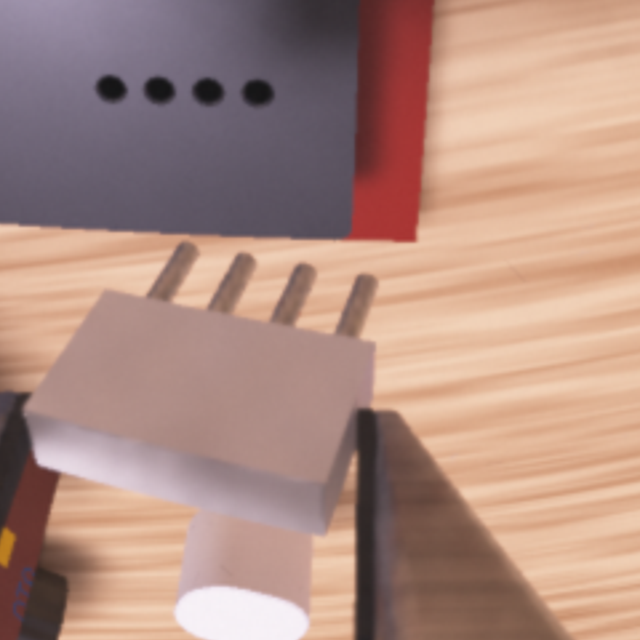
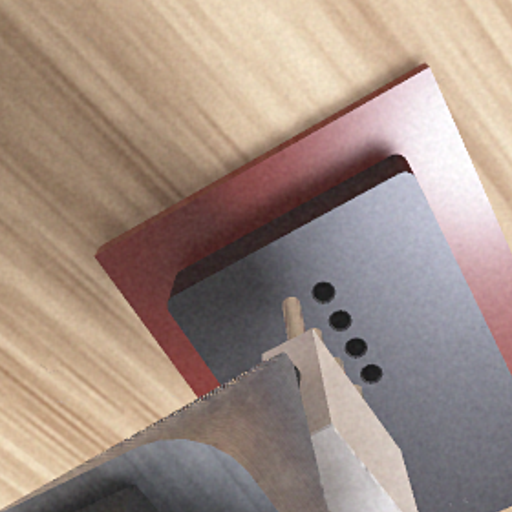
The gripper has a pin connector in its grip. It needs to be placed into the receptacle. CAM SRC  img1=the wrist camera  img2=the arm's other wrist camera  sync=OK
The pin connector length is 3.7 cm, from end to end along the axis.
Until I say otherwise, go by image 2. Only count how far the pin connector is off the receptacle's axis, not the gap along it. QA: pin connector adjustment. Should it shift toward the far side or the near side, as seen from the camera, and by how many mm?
Far side, 17 mm

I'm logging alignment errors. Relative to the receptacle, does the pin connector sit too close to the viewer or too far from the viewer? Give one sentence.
It sits too close to the viewer.

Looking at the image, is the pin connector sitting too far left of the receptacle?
Yes

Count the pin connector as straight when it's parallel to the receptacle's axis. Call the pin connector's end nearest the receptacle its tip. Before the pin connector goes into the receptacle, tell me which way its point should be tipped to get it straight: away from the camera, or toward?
Away

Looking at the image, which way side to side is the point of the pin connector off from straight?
Left

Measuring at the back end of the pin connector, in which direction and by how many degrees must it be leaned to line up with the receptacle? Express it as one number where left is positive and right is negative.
+4°

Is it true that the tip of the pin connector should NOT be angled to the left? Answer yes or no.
yes
